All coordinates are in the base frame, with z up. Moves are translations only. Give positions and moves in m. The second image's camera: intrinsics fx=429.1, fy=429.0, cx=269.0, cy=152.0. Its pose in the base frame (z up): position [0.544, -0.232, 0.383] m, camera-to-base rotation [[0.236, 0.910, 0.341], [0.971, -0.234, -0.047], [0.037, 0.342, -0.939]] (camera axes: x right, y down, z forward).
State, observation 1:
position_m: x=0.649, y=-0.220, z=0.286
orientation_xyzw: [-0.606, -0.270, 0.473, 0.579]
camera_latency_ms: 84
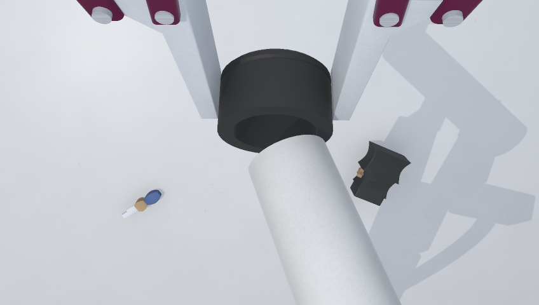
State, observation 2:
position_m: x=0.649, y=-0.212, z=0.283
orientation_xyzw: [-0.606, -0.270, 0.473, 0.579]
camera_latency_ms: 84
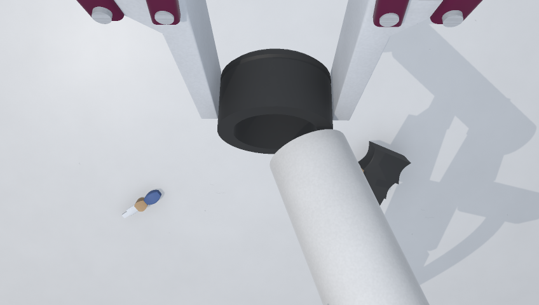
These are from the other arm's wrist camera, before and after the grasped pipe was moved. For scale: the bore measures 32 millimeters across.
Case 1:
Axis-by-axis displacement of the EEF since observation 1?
x=0.000, y=0.008, z=-0.003

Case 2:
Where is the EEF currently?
x=0.649, y=-0.212, z=0.283

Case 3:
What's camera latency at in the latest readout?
84 ms

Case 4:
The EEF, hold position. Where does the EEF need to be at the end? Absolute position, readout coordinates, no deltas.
x=0.649, y=-0.212, z=0.283
